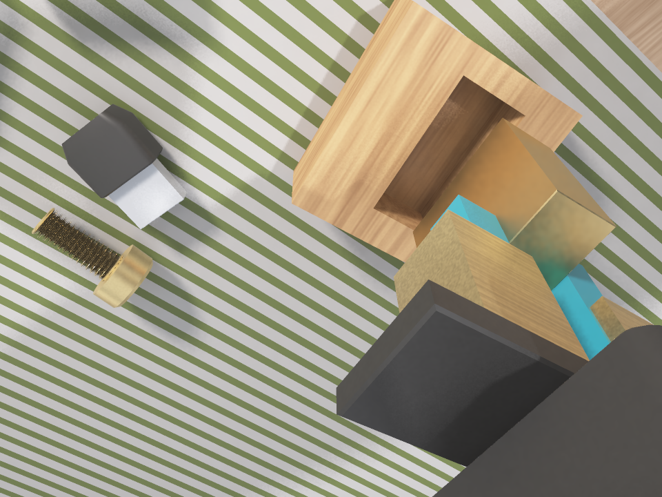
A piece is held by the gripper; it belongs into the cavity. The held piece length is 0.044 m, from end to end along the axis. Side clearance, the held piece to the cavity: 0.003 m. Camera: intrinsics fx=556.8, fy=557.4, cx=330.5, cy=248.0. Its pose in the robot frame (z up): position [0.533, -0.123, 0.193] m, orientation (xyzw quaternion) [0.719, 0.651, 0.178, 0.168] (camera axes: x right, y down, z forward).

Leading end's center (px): [478, 191]
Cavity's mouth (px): [446, 163]
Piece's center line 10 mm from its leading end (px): [486, 207]
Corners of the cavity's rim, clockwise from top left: [463, 75], [525, 115], [432, 240], [373, 208]
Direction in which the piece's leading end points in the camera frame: [0.00, -0.54, 0.84]
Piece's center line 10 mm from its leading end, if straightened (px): [487, 205]
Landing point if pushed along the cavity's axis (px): [467, 175]
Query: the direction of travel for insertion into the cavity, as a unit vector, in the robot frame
[0.00, 0.00, -1.00]
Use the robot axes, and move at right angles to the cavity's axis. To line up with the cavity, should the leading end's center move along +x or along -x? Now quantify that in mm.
-x, 5 mm
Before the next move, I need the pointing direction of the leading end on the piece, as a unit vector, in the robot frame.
[-0.08, 0.04, -1.00]
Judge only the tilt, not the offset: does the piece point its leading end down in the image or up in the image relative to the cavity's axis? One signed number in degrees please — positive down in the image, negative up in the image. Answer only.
-4.6
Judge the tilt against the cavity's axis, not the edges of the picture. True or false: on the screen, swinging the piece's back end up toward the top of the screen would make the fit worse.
False
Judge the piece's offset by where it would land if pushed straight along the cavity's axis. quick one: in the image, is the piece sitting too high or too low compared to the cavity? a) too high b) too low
b
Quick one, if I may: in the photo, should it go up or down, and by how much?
Up, 4 mm
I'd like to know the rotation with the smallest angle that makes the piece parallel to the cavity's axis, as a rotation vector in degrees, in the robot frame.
[-2, -4, 0]
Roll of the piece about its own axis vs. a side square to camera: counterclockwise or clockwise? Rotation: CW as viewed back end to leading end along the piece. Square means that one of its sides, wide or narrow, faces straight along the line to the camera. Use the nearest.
Counterclockwise
